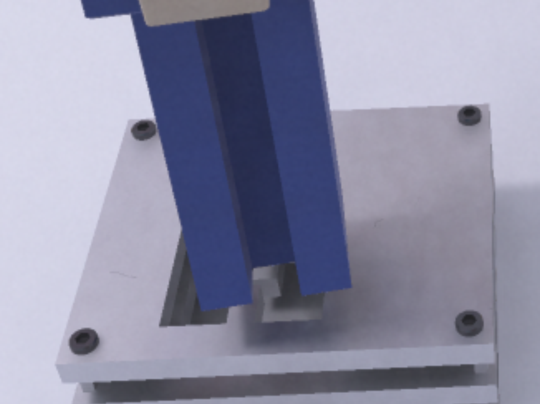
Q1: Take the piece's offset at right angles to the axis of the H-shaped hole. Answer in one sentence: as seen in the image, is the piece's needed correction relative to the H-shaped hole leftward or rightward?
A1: Its needed correction is leftward.
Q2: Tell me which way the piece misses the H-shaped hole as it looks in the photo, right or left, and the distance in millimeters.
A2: Right, 6 millimeters
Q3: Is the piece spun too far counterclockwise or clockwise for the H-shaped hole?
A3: Counterclockwise
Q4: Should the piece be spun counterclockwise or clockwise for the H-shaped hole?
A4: Clockwise
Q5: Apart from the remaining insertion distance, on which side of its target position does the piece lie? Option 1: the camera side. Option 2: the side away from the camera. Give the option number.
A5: 1
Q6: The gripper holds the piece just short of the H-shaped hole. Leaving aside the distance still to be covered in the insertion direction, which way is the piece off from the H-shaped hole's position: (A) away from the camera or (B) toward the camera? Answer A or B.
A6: B
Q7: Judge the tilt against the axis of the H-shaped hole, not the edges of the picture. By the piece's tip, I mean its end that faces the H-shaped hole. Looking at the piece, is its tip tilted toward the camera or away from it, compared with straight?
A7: toward
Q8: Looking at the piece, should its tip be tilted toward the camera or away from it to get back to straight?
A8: away
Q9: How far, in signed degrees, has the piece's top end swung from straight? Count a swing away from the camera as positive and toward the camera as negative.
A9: +5°
